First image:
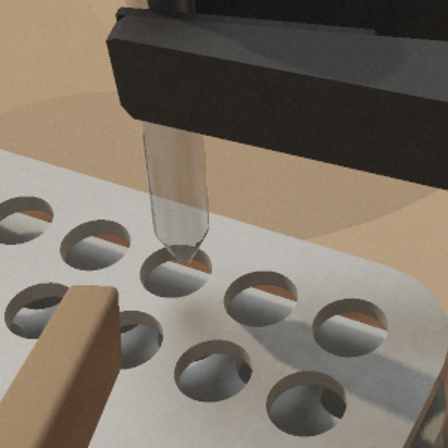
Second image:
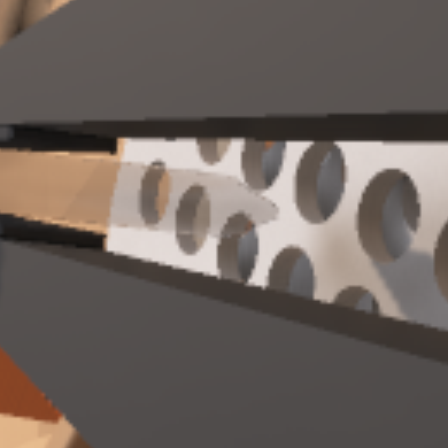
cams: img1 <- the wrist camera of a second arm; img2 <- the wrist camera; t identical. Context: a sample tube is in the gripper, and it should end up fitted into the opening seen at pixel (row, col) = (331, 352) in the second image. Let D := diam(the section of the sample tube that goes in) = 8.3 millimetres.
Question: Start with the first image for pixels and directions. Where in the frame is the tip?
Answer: (184, 259)
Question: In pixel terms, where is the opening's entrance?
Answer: (213, 370)
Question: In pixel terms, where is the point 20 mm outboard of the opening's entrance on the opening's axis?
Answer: (193, 280)
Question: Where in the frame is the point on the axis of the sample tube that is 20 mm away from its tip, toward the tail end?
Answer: (175, 163)
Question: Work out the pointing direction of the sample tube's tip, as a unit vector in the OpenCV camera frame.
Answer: [-0.05, 0.63, 0.78]
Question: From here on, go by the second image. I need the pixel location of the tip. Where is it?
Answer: (273, 211)
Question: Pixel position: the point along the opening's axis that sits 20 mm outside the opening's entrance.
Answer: (204, 315)
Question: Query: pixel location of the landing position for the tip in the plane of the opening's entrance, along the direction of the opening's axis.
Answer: (333, 219)
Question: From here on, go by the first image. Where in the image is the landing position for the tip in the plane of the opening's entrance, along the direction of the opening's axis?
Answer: (192, 296)
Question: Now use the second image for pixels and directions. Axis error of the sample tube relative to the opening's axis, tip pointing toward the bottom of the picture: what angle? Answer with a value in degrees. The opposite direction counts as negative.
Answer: -1
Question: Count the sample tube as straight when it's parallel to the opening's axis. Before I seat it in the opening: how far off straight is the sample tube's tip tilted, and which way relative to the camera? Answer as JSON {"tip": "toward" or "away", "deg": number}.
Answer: {"tip": "away", "deg": 5}
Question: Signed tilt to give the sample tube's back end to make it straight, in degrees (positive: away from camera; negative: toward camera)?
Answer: +5°
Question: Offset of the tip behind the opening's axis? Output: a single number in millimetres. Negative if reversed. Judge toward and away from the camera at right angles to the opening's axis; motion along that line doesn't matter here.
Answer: 6.4
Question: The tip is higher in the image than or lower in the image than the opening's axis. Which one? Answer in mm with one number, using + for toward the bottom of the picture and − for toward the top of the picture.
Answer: -14.1
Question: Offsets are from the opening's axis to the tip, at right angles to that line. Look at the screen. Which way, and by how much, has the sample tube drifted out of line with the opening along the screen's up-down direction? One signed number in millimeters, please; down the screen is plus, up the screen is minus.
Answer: -14.1 mm
